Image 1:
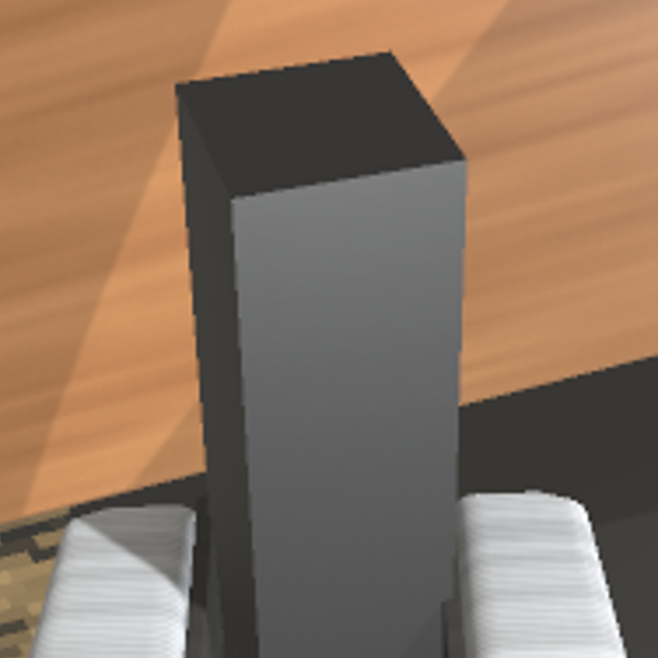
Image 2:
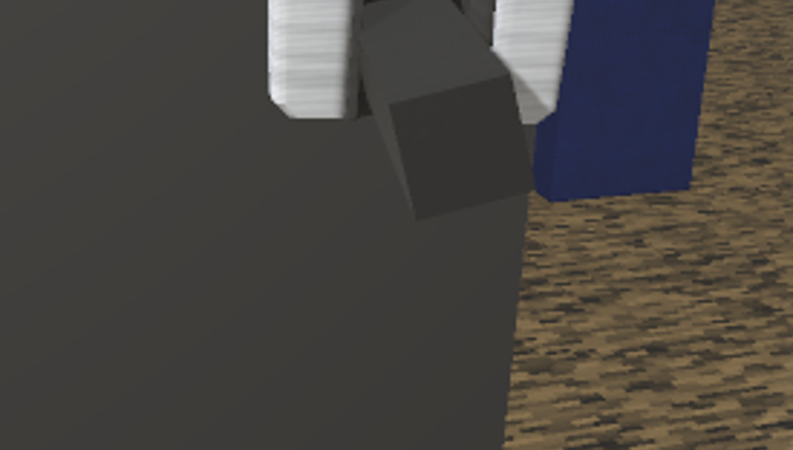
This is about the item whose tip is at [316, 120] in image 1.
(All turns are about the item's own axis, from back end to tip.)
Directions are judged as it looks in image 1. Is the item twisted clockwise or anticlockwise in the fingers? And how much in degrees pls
17 deg anticlockwise
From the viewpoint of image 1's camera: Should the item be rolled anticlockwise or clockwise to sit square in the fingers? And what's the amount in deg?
17 deg clockwise
